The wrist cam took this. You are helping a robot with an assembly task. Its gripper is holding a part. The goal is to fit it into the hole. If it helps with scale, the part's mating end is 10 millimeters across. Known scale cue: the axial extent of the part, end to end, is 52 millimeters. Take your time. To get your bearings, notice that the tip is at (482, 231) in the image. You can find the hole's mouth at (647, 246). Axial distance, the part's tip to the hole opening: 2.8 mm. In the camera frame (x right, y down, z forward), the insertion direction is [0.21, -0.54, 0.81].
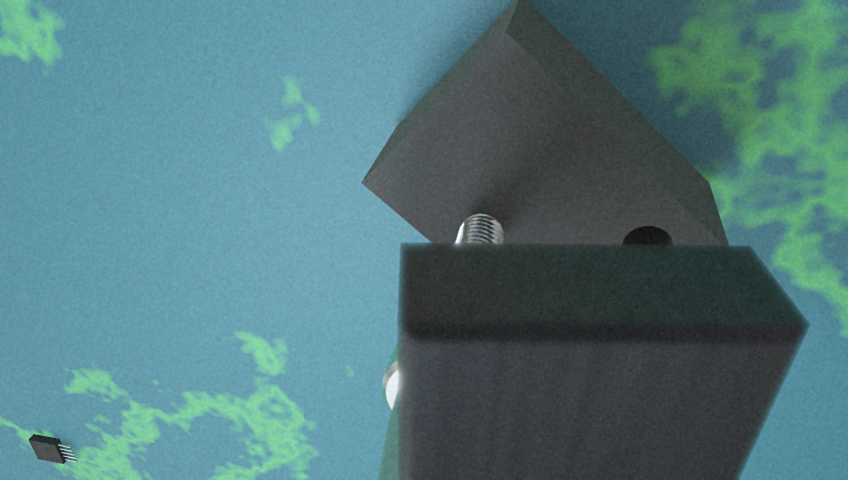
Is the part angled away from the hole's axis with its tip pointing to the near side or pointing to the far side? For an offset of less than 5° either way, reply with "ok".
ok

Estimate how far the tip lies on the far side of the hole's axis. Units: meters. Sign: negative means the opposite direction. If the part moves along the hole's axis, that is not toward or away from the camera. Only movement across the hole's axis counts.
-0.0030

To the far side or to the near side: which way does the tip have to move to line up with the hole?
far side

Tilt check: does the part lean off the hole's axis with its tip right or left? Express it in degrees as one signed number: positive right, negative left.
0

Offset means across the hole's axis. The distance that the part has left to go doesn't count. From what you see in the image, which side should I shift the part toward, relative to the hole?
The right

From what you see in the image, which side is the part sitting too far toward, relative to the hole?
The left
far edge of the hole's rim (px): (644, 266)
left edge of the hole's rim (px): (621, 244)
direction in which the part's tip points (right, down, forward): [0.21, -0.54, 0.81]
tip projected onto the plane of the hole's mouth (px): (484, 224)
